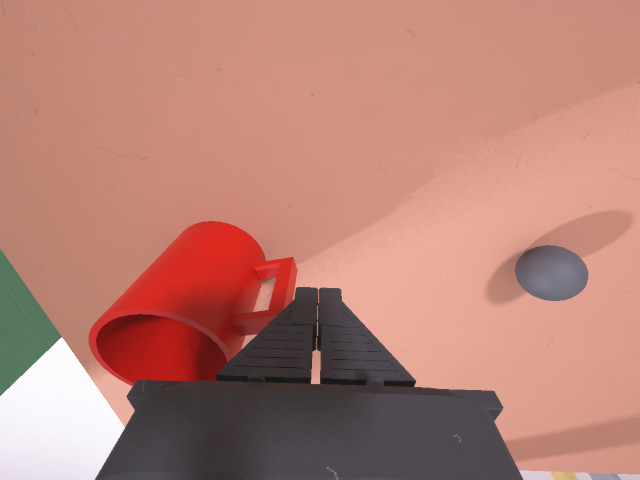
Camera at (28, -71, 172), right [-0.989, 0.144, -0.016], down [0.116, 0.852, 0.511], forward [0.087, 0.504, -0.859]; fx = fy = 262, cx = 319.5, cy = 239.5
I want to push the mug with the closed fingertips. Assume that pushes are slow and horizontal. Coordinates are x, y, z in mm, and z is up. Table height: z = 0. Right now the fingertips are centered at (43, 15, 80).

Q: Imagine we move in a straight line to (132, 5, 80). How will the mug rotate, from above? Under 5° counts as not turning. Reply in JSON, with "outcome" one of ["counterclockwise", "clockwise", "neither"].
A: {"outcome": "counterclockwise"}

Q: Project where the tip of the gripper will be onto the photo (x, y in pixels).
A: (132, 301)

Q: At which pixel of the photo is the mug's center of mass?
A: (211, 292)

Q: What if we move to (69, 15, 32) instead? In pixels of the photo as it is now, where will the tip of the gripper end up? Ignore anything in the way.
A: (278, 251)

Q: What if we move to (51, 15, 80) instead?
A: (300, 302)
